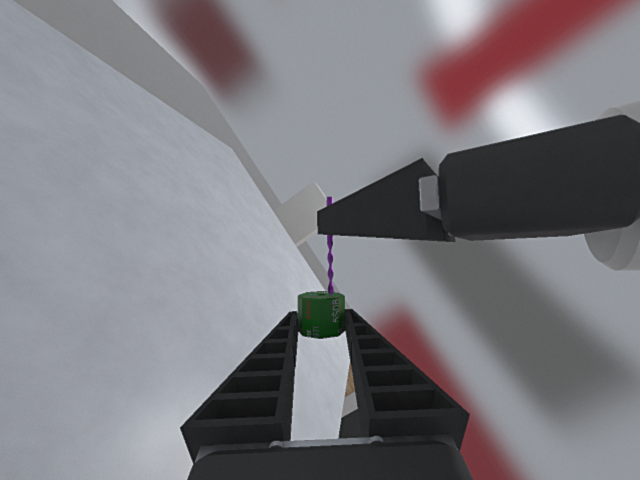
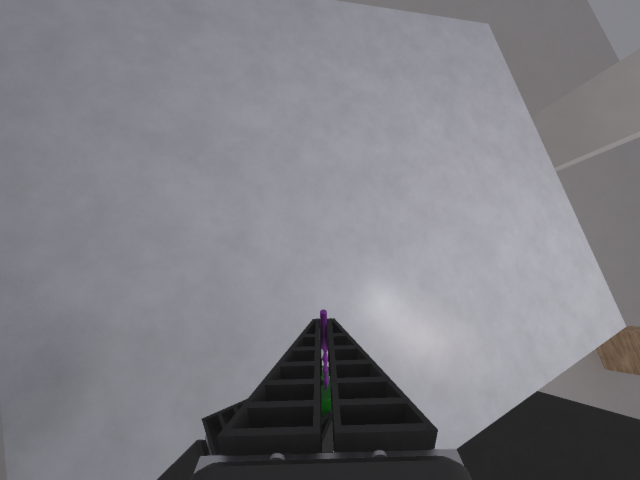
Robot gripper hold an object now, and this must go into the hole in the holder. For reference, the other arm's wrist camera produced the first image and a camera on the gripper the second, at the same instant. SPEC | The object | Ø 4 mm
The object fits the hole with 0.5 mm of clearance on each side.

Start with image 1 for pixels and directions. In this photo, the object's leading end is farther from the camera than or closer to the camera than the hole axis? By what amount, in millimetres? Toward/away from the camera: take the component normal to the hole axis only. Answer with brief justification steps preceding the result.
Image 1: leading end at (330, 294), hole at (321, 294)
Image 2: leading end at (325, 387), hole at (319, 382)
Let g be the gap along the axis, d the offset away from image 1's camera, and s the offset to the right in image 1
s ≈ 5.8 mm
In image 1 it looks 0.3 mm out along the axis: 0.98 g + 0.17 d = 0.3
In image 2 it looks 4.0 mm across the axis (right is positive): 0.85 d + 0.53 s = 4.0
Solving: g = 0.1 mm, d = 1.1 mm
Answer: farther, 1.1 mm
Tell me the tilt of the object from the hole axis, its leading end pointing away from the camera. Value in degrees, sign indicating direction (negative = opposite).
0
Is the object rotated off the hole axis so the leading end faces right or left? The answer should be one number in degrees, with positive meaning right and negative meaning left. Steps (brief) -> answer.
Leading end at (330, 294)
50 mm back along its center line: (329, 217)
If it were straight, that would be at (329, 217)
The difference has a component of 0.0 px right
At about 1.52 px/mm, that's 0.0 / 1.52 = 0.0 mm
Its rear end leans asin(0.0 / 50) = 0° that way
Answer: 0
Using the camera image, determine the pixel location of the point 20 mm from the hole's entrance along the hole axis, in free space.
(321, 263)
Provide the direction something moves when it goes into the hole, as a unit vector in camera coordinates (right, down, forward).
[0.01, 1.00, -0.04]
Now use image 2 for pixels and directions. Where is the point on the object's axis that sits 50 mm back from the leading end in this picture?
(323, 329)
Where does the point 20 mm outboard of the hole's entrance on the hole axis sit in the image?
(318, 361)
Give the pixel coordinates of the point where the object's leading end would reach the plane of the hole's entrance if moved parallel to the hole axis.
(325, 388)
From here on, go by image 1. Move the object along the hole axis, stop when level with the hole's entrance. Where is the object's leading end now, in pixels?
(330, 294)
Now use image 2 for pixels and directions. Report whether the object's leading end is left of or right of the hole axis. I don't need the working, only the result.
right
